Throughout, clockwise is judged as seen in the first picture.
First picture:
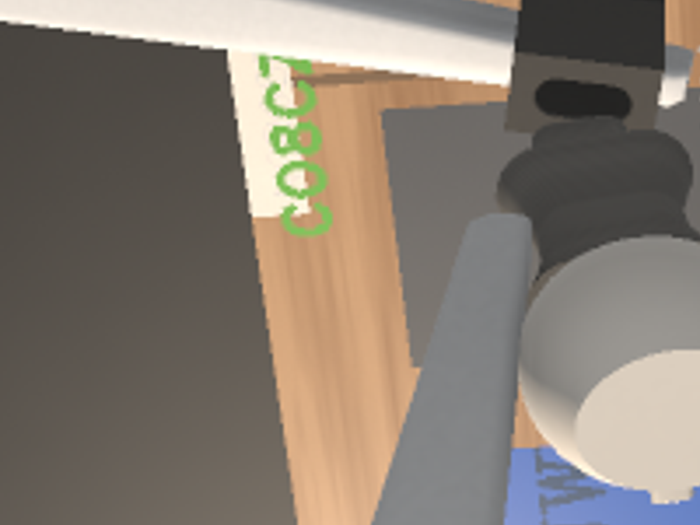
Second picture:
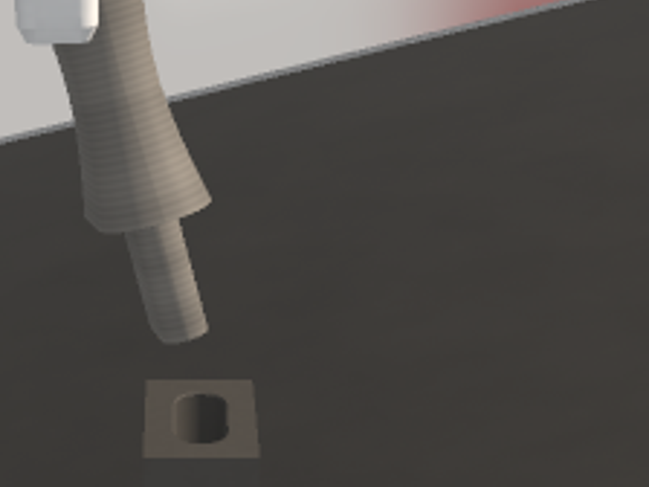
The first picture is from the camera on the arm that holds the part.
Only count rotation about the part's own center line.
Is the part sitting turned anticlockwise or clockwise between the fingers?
anticlockwise
